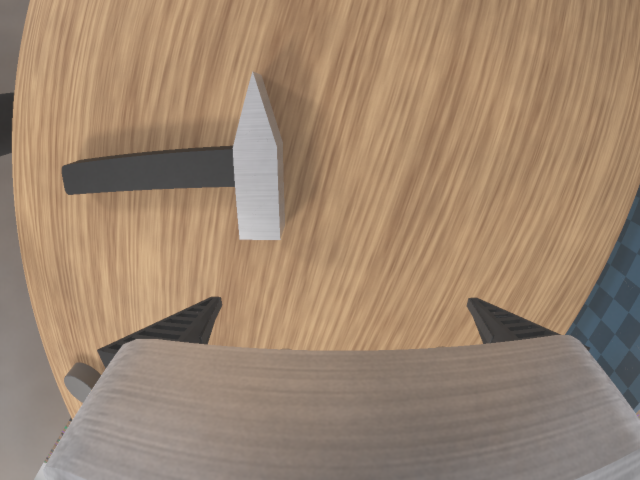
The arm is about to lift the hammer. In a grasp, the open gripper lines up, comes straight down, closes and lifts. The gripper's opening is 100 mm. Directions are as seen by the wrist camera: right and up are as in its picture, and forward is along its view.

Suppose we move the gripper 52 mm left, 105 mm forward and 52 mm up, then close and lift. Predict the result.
It's held firmly, and lifts cleanly.
